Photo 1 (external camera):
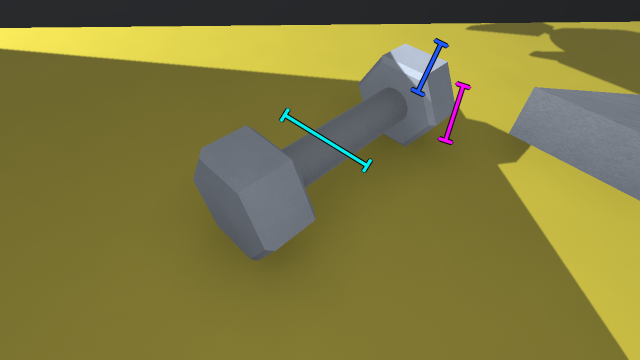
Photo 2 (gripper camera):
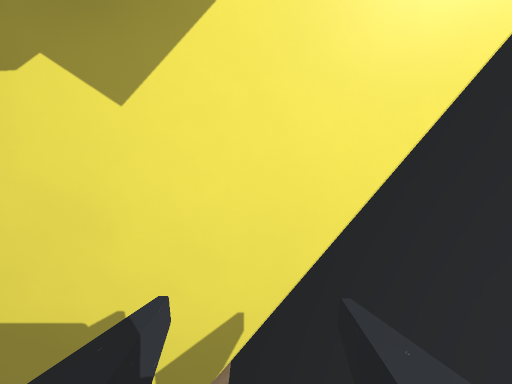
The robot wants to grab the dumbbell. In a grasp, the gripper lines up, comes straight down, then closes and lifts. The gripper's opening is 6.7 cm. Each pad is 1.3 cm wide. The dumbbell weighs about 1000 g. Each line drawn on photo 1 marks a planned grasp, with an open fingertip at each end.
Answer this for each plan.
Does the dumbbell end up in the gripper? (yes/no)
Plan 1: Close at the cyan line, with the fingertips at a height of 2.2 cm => yes
